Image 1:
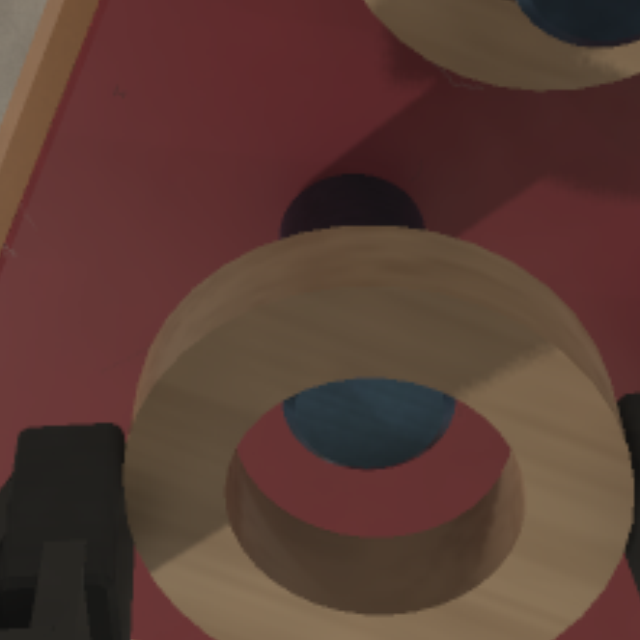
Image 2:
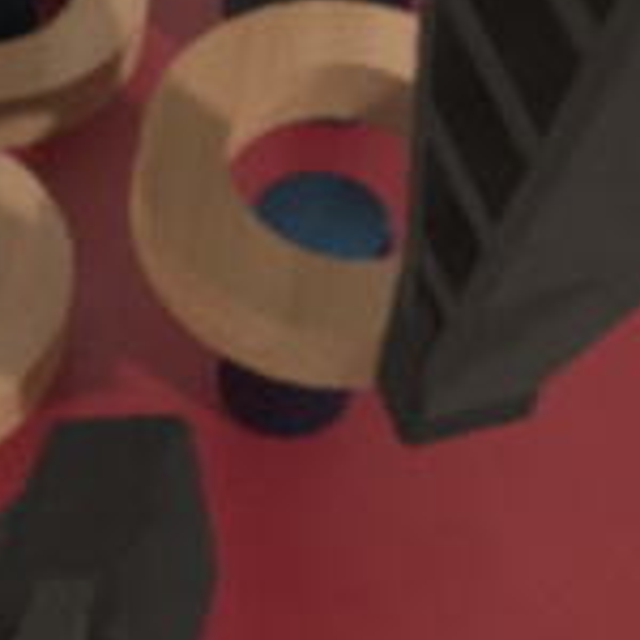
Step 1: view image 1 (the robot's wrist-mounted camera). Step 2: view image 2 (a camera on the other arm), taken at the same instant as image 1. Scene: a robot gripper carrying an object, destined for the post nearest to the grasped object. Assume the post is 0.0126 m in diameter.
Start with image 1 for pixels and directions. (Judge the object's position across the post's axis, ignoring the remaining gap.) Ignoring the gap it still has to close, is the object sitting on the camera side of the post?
No
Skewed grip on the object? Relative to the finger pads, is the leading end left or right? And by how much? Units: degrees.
right, 5.3°
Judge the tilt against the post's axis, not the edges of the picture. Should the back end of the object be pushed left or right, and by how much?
Right, 2.6°
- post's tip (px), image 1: [369, 408]
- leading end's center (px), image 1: [371, 427]
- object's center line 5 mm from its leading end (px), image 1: [373, 474]
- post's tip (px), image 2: [323, 221]
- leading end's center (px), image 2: [335, 211]
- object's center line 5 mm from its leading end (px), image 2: [345, 176]
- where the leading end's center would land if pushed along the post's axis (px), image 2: [333, 218]
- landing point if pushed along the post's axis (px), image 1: [370, 419]
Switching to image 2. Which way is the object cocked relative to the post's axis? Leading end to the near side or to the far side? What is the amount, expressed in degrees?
far side, 2.4°
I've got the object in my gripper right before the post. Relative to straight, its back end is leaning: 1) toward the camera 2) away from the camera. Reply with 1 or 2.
1
